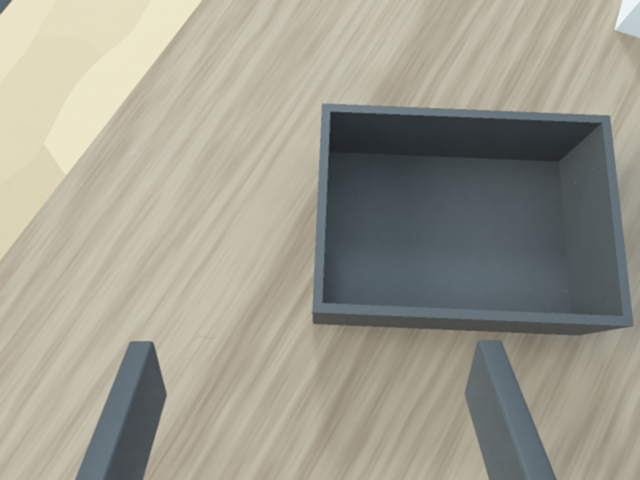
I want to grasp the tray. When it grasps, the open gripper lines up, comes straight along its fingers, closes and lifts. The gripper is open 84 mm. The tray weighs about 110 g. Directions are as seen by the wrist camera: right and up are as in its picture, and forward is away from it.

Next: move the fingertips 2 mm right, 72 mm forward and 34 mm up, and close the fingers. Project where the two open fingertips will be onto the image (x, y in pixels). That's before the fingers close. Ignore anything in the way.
[220, 241] and [425, 241]

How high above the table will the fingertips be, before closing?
58 mm

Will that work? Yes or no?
No

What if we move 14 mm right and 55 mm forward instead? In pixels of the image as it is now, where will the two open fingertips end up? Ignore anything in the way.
[243, 332] and [465, 331]

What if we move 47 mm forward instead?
[201, 335] and [432, 335]

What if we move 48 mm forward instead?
[201, 336] and [431, 335]

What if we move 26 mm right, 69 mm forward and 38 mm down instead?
[277, 419] and [484, 418]

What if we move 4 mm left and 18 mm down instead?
[148, 432] and [456, 430]

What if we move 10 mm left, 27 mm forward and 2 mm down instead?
[155, 355] and [414, 354]

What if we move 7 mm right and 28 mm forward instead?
[208, 346] and [465, 345]

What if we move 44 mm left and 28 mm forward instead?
[50, 347] and [309, 346]
